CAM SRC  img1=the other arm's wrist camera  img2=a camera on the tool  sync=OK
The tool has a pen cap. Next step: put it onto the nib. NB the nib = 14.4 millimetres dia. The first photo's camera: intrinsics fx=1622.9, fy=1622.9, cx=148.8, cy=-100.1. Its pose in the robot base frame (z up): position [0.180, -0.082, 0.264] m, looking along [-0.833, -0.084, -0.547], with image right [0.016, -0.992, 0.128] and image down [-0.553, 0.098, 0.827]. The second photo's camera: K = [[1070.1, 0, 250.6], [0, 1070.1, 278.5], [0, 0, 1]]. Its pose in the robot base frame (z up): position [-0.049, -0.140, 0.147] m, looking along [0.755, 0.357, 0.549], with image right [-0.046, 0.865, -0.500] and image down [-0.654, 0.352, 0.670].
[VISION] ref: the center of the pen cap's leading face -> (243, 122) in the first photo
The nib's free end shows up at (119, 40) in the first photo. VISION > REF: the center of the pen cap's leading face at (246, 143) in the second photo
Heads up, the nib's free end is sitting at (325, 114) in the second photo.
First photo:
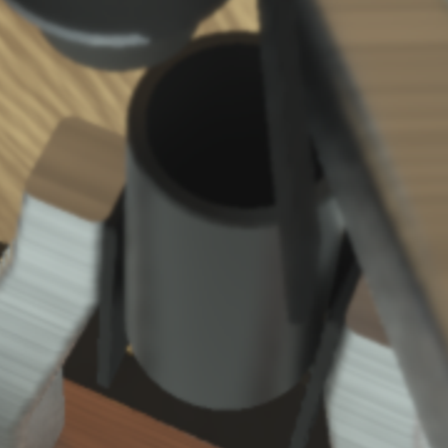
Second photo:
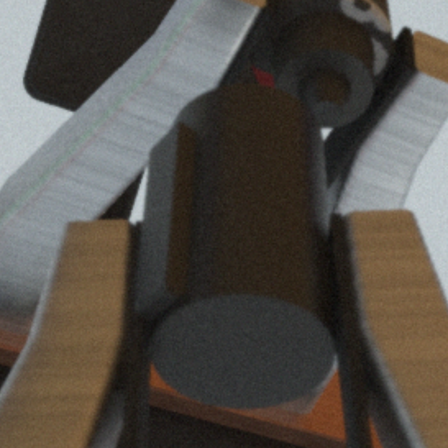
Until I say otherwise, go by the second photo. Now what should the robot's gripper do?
Shift the pen cap 1.01 cm right and 0.18 cm farther from the camera. Then guide it straight on.
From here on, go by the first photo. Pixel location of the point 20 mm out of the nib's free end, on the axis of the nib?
(122, 171)
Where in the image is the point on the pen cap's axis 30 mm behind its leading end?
(225, 300)
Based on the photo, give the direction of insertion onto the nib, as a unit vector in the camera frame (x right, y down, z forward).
[0.00, -0.64, -0.77]
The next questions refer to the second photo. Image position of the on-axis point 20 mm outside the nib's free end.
(332, 221)
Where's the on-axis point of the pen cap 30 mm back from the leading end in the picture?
(242, 333)
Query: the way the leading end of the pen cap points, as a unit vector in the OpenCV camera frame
[0.01, -0.74, 0.67]
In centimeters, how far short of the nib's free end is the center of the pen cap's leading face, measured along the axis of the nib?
0.77 cm
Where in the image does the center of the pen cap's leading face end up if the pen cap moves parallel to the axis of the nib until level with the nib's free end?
(246, 105)
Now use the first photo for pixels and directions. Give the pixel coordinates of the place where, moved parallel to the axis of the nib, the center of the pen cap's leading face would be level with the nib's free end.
(248, 68)
